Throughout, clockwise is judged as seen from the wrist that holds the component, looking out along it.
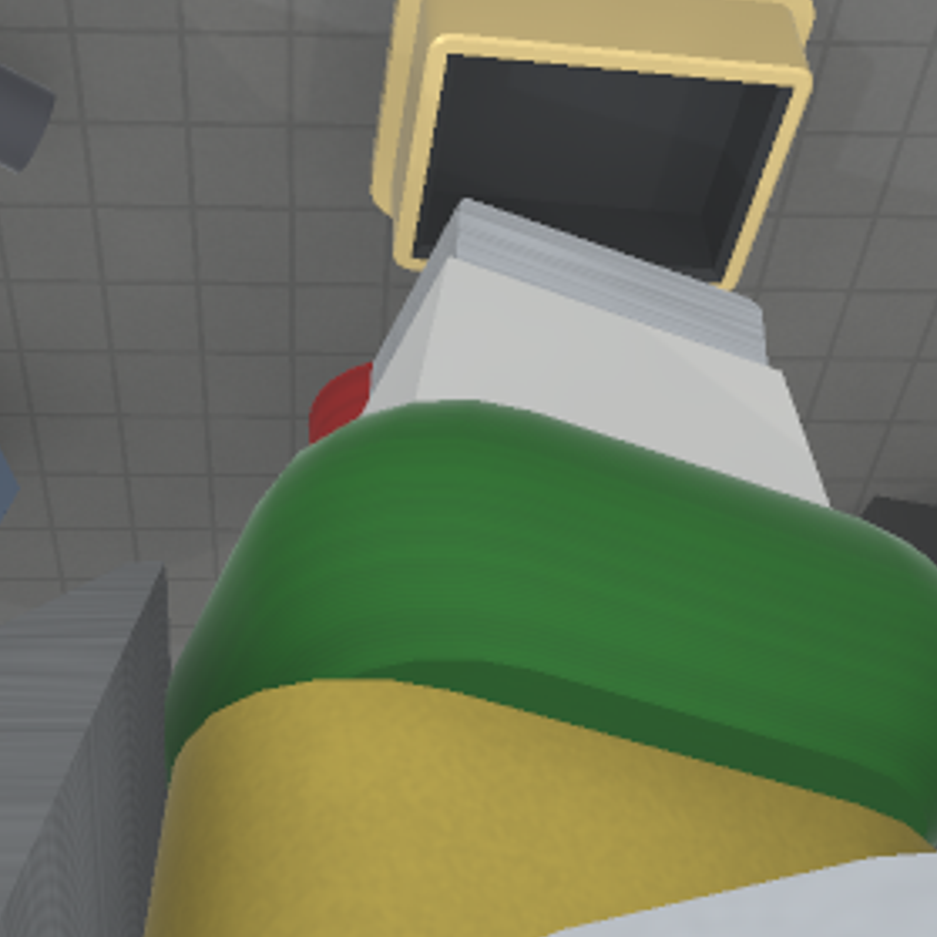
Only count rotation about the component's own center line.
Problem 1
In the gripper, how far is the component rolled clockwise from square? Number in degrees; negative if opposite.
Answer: 20
